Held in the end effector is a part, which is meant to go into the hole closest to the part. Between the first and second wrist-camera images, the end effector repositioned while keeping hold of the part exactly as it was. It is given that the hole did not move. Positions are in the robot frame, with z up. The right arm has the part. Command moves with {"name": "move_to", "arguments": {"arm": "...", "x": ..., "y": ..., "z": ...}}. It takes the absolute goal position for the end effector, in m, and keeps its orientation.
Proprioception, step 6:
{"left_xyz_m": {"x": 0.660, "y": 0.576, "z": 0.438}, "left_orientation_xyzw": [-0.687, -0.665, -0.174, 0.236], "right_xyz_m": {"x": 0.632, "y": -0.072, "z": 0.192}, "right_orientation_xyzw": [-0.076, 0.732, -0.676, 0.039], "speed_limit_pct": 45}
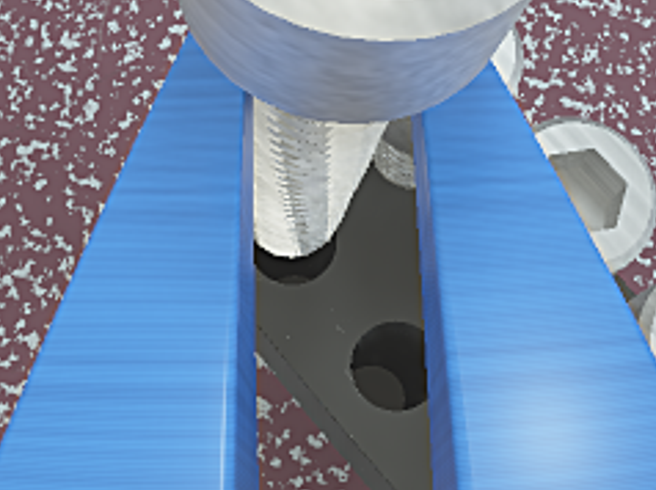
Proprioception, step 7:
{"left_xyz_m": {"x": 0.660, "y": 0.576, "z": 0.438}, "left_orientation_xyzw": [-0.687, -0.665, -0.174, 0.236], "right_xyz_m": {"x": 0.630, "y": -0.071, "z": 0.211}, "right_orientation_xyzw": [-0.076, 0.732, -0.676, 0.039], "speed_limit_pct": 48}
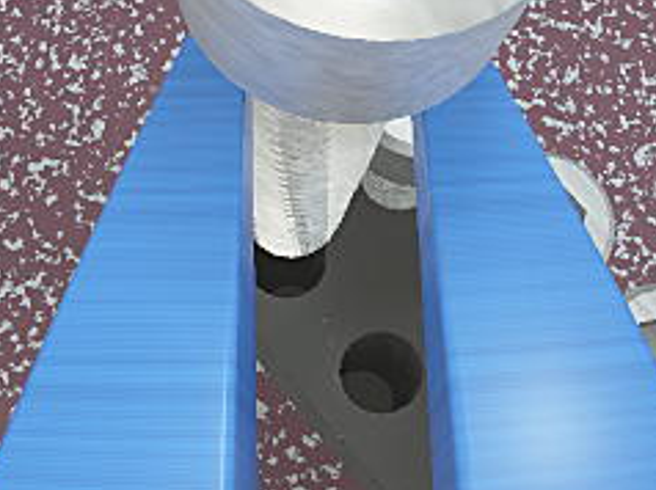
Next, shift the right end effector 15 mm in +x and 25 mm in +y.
{"name": "move_to", "arguments": {"arm": "right", "x": 0.645, "y": -0.046, "z": 0.211}}
